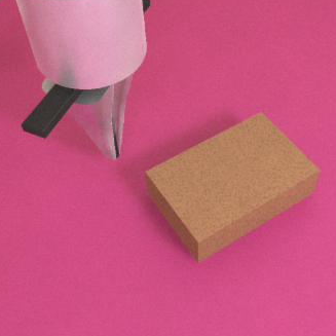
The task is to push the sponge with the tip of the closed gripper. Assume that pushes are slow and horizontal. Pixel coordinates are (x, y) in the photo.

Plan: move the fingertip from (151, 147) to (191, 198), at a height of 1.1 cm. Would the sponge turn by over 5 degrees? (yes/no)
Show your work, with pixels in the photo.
In the photo, it goes mostly down.
The center of mass is at (231, 182).
The push's line passes left of the center of mass.
Pushing down, left of the center of mass, turns it counterclockwise.
Answer: yes
